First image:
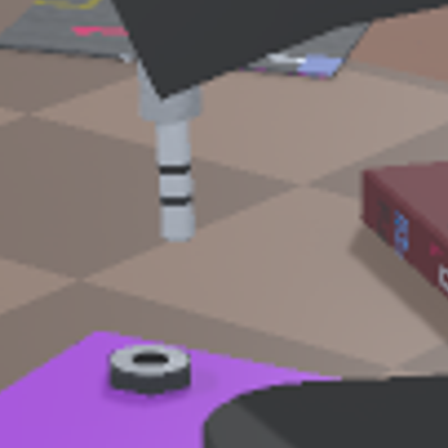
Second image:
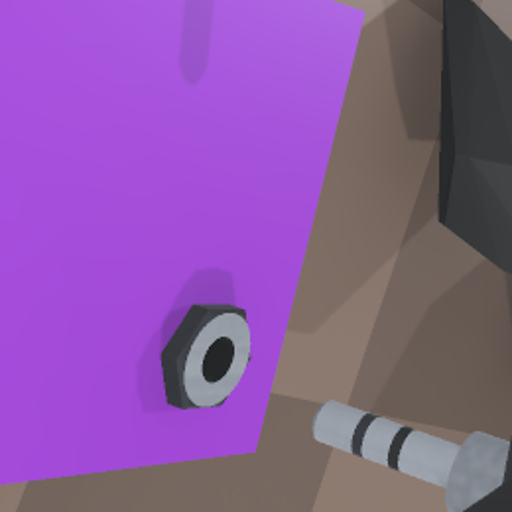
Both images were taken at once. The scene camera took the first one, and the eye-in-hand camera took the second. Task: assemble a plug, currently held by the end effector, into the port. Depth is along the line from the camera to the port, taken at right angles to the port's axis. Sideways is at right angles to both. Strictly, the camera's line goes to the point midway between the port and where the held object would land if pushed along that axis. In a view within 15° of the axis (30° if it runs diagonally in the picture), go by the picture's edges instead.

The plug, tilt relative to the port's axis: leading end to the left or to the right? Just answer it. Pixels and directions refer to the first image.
Right
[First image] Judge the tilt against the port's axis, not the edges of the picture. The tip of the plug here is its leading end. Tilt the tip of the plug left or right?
Left
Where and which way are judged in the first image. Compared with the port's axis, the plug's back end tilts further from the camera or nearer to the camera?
Further
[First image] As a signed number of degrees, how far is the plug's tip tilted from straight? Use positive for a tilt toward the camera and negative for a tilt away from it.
+5°
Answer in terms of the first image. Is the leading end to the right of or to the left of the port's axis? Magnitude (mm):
2.9 mm right
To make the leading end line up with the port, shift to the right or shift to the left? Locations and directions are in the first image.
Left
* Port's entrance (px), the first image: [149, 359]
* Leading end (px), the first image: [179, 239]
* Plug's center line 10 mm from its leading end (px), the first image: [173, 150]
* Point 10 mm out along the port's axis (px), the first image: [151, 273]
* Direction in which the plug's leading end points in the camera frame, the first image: [0.02, 0.98, 0.21]
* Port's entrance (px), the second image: [218, 359]
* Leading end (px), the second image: [320, 418]
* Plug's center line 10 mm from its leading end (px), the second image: [422, 455]
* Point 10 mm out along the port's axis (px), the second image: [305, 389]
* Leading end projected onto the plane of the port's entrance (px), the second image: [195, 375]
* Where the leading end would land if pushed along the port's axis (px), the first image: [176, 359]
